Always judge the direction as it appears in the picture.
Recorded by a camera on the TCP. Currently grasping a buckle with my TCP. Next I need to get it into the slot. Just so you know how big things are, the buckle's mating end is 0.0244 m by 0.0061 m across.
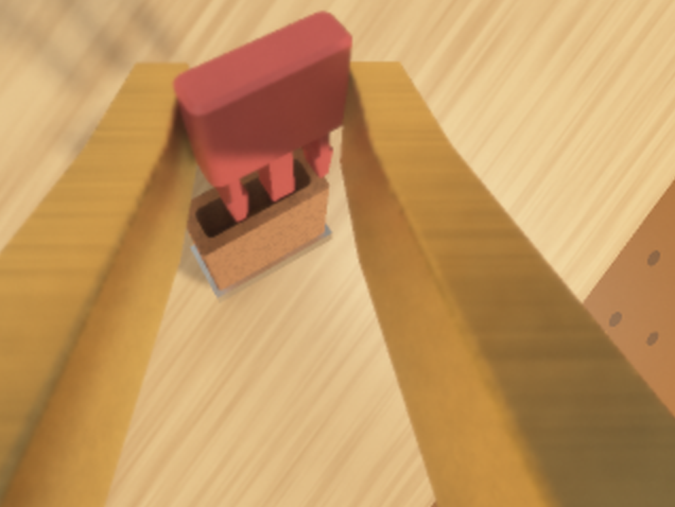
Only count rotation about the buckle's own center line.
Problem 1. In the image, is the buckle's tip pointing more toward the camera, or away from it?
Away
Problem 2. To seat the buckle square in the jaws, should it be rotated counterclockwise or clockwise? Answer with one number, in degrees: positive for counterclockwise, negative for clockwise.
-28.9
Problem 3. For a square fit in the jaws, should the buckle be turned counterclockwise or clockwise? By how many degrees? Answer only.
Clockwise, 28.9°
